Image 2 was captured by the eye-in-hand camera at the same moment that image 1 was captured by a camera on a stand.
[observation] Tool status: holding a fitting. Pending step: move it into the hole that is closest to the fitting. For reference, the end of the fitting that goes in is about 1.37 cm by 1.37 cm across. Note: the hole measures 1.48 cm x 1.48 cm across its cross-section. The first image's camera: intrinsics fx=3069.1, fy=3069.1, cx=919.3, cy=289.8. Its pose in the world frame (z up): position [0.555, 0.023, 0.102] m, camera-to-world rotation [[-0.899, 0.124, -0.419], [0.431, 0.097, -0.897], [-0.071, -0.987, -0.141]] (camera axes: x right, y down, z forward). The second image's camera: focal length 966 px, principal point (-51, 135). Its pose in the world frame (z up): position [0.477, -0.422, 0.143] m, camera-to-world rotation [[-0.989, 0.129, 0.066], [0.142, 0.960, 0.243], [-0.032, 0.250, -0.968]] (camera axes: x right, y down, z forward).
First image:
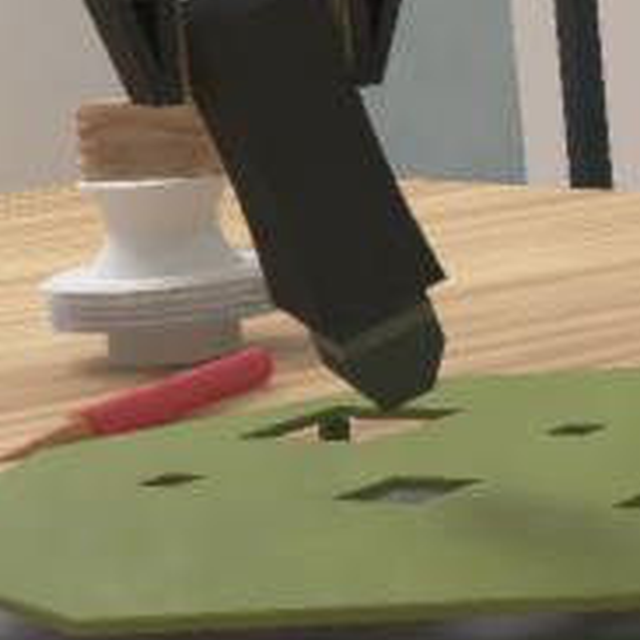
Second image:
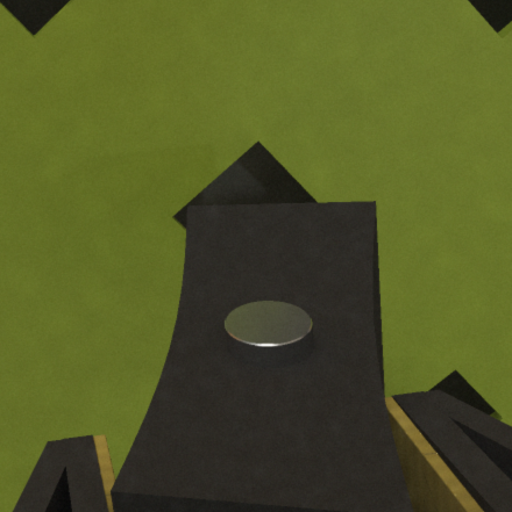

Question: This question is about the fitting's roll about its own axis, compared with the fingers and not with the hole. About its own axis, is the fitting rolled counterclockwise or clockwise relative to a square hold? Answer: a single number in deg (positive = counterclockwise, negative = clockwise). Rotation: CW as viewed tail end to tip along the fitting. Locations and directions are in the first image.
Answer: 1
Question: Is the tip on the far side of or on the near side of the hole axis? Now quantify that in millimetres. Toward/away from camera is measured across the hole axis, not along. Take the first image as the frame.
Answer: Far side, 2.1 mm
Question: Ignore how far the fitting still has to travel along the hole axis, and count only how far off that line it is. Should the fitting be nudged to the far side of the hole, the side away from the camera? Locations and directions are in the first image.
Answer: No
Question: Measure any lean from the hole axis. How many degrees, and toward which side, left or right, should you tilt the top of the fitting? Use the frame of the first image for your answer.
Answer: 16 degrees, right
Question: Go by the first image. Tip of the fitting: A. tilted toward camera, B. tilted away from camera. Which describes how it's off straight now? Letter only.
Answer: B
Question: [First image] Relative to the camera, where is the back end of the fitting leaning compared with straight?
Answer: Toward the camera
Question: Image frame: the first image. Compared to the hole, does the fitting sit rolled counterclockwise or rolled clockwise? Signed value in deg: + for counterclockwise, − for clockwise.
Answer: -36
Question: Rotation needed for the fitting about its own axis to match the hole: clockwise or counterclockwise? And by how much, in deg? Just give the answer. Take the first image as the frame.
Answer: Counterclockwise, 36 degrees
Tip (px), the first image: (402, 395)
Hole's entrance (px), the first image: (406, 489)
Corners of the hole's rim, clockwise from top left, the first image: (328, 499), (395, 476), (483, 479), (418, 503)
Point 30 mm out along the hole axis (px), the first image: (385, 269)
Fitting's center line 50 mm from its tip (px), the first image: (259, 58)
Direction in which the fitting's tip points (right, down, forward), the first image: [0.31, 0.88, 0.35]
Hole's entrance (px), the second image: (252, 217)
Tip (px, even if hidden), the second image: (290, 236)
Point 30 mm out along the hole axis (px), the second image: (333, 316)
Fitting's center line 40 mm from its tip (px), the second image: (278, 460)
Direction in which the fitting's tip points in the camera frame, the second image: [0.33, -0.37, 0.87]
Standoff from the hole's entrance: 12.5 mm
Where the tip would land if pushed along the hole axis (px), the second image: (260, 203)
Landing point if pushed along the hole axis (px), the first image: (411, 486)
